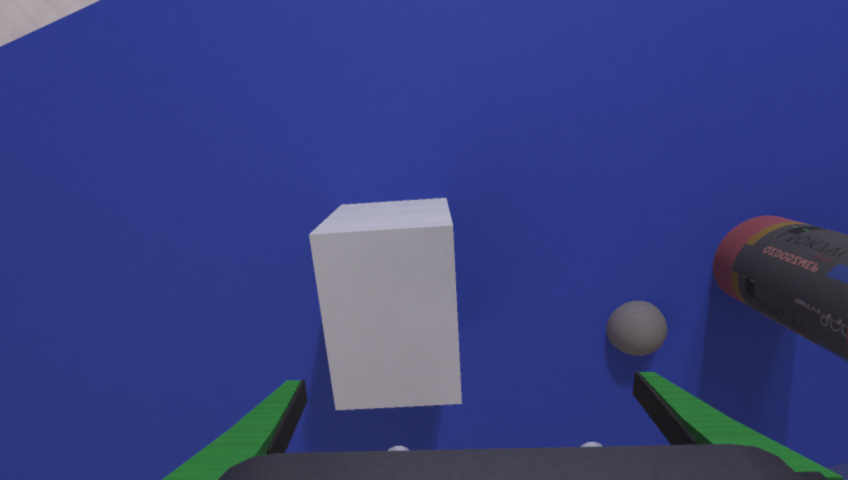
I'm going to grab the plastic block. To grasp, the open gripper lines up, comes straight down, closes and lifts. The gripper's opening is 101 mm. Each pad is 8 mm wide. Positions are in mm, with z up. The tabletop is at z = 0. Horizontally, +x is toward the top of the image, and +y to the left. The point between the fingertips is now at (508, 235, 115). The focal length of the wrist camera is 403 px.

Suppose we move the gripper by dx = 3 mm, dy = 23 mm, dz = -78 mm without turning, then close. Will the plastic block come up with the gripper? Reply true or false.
true

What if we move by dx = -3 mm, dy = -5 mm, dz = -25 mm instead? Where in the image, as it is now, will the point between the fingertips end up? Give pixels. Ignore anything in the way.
(475, 350)

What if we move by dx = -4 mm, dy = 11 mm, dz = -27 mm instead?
(433, 350)

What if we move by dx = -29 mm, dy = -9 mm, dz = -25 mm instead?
(482, 410)

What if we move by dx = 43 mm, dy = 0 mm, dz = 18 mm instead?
(481, 279)

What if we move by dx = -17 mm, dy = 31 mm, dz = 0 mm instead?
(369, 431)

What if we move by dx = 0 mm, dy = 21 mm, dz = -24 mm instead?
(405, 344)

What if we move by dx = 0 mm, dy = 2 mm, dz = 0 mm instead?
(461, 386)

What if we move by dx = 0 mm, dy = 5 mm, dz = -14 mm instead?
(450, 360)
